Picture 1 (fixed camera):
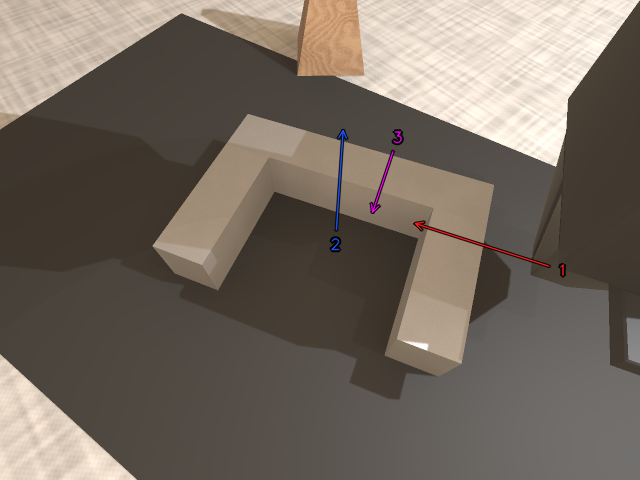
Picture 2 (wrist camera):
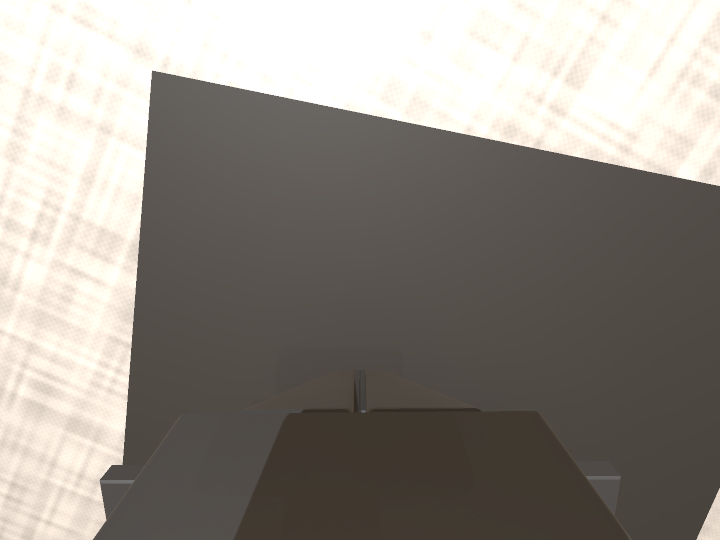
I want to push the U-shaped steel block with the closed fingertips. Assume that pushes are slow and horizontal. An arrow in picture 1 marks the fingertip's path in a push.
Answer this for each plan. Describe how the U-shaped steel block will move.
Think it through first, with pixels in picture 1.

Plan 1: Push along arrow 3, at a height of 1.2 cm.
Center of mass: (339, 213)
Path: (393, 151) to (372, 212)
Looking along the push, its line passes 1.6 cm left of the center of mass.
Pushing on the left turns it clockwise.
Answer: It slides, and turns clockwise by about 5° (seen from above).
